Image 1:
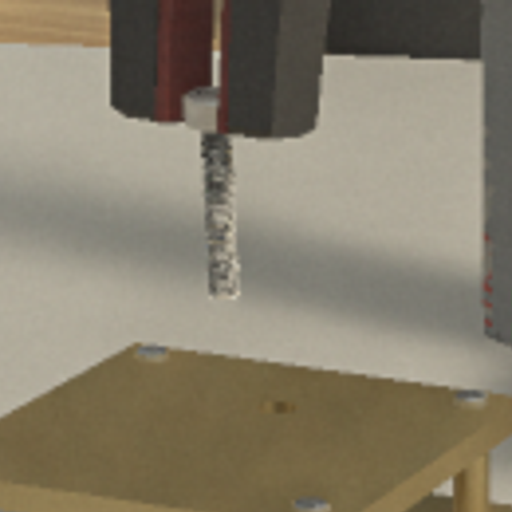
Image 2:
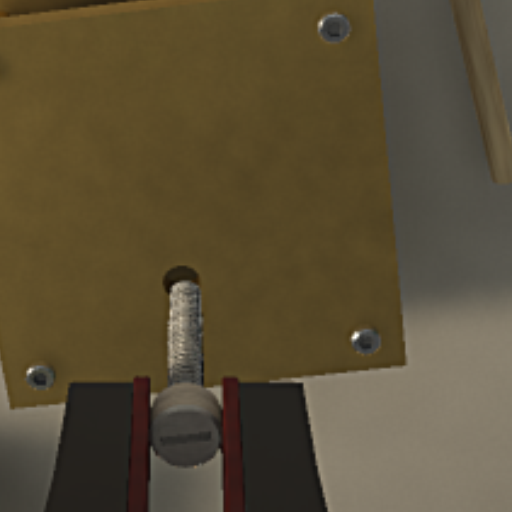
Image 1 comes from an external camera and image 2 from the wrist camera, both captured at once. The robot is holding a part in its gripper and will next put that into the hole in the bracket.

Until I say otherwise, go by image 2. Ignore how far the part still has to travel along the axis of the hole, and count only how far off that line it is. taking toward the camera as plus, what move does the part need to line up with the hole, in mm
-10.1 mm
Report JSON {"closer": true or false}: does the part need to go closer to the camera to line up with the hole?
{"closer": false}
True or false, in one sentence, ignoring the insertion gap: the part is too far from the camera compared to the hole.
False, it is not too far from the camera.
